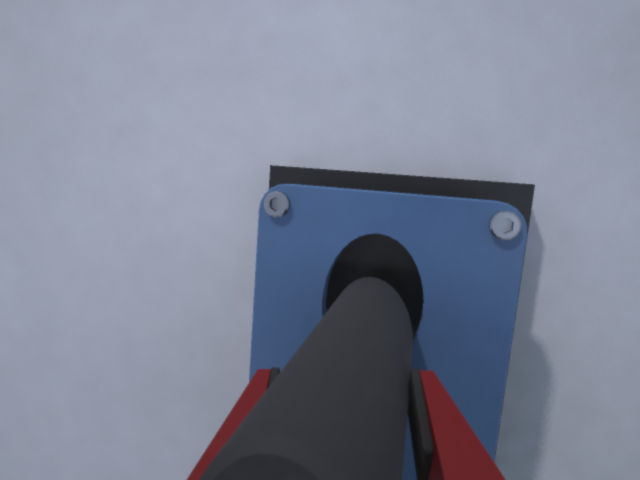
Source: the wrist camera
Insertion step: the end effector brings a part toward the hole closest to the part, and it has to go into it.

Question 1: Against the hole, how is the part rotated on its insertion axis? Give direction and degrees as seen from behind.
Anticlockwise 5°
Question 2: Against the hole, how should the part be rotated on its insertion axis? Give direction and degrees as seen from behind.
Clockwise 5°
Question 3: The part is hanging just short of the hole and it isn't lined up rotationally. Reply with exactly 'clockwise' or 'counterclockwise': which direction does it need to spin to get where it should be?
clockwise
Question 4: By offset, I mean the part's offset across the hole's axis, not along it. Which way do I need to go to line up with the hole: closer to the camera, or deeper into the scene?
Closer to the camera.
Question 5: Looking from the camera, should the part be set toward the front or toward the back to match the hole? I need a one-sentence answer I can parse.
It should be set toward the front.
